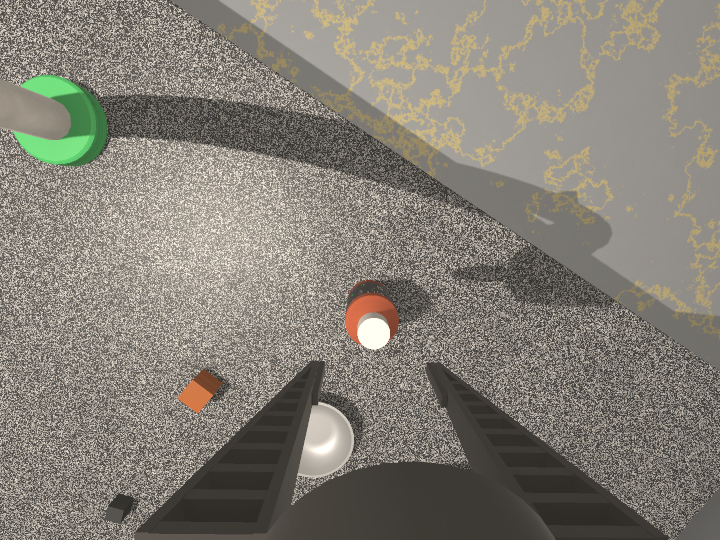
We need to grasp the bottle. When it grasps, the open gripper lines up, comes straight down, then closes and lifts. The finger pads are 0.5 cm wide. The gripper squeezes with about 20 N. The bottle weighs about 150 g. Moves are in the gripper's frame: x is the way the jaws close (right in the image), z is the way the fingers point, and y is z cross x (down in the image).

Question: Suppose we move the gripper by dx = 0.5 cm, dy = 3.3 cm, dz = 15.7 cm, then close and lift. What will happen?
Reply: It's held firmly, and lifts cleanly.

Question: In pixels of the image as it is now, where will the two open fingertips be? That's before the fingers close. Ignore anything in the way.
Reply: [345, 328] and [395, 329]

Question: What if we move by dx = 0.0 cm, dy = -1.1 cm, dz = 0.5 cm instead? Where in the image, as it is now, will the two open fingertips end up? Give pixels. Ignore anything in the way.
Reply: [326, 340] and [424, 342]

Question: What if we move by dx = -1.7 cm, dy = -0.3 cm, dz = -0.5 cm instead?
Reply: [284, 365] and [389, 366]

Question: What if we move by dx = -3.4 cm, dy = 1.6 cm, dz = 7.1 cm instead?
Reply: [282, 343] and [352, 345]

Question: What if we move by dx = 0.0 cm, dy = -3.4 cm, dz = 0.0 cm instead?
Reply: [325, 292] and [429, 294]
